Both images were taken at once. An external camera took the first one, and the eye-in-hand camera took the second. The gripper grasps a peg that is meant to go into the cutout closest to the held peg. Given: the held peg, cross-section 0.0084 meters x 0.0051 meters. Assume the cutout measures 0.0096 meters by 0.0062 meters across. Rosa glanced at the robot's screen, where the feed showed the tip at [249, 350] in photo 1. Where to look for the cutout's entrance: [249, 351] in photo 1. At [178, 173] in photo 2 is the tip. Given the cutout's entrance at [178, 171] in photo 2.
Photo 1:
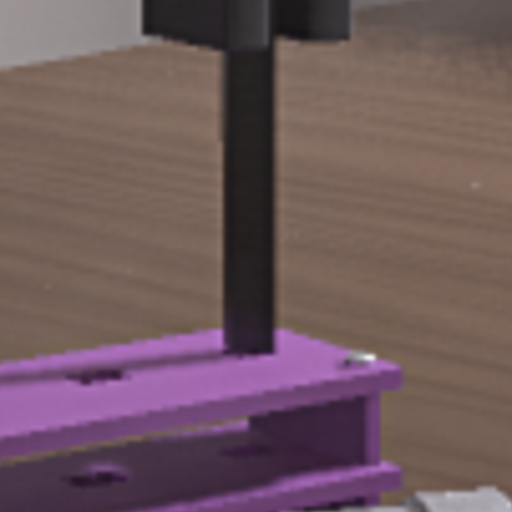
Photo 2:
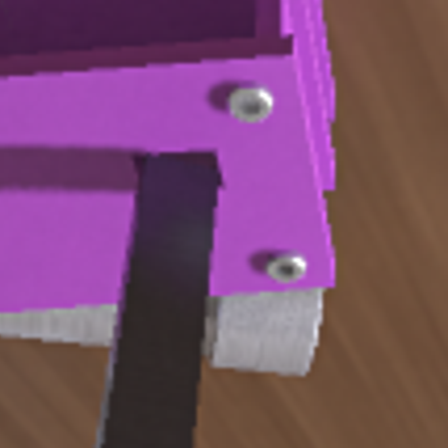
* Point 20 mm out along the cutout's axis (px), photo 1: [251, 236]
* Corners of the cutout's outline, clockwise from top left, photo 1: [216, 351], [259, 344], [282, 352], [239, 359]
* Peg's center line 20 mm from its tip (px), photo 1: [249, 233]
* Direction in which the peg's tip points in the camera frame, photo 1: [0.00, 1.00, -0.04]
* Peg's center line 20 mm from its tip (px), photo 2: [162, 304]
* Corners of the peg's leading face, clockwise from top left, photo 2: [151, 153], [213, 169], [205, 192], [143, 177]
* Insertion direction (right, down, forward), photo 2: [-0.07, -0.72, 0.69]
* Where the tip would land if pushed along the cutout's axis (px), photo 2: [179, 171]
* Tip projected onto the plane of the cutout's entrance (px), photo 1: [249, 351]

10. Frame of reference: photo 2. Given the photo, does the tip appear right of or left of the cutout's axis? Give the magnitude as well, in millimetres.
0 mm

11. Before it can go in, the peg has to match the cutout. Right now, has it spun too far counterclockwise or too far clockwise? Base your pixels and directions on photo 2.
clockwise

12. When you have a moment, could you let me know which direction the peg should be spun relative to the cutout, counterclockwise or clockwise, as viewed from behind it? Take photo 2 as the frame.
Counterclockwise
